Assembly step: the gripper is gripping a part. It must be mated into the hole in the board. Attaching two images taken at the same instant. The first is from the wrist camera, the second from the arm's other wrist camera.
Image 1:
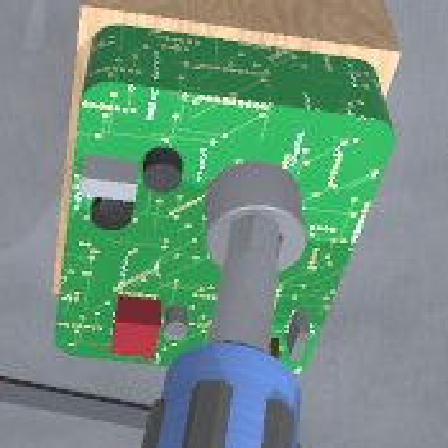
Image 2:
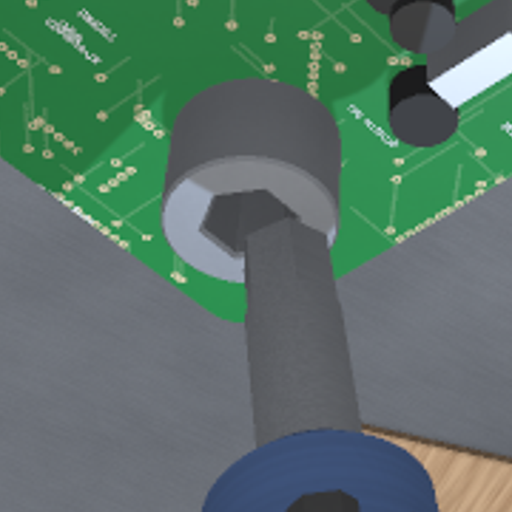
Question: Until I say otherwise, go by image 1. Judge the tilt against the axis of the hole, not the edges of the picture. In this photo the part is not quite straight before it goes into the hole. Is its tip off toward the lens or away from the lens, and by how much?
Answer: Away from the lens, 3°
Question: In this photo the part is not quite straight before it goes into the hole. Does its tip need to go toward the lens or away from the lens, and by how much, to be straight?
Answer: Toward the lens, 3°
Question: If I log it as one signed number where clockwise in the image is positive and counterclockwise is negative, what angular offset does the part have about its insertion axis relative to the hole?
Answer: -14°
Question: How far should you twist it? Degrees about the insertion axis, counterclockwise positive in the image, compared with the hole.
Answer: -14
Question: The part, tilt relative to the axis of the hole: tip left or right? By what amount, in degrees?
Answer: Right, 9 deg
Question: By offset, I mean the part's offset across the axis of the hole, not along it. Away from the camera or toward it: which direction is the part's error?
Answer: Toward the camera.
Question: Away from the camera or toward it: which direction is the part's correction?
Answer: Away from the camera.
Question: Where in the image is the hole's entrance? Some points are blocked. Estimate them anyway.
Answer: (256, 244)
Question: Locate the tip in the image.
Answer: (256, 230)
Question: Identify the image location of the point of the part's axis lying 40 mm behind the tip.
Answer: (227, 425)
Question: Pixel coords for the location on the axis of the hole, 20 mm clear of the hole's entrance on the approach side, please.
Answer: (262, 333)
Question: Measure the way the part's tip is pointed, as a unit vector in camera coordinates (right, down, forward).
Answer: [0.16, -0.57, 0.81]
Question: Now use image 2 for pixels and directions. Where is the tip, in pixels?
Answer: (284, 249)
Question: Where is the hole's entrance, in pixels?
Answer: (249, 224)
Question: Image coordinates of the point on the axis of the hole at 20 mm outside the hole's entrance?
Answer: (236, 381)
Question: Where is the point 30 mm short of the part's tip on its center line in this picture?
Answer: (314, 477)
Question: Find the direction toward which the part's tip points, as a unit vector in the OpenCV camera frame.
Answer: [-0.12, -0.51, 0.85]
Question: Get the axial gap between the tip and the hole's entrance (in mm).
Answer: 1 mm
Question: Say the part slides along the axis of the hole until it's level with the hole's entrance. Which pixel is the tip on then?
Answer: (285, 242)
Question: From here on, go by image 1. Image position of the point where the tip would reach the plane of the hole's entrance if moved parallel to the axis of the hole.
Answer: (255, 226)
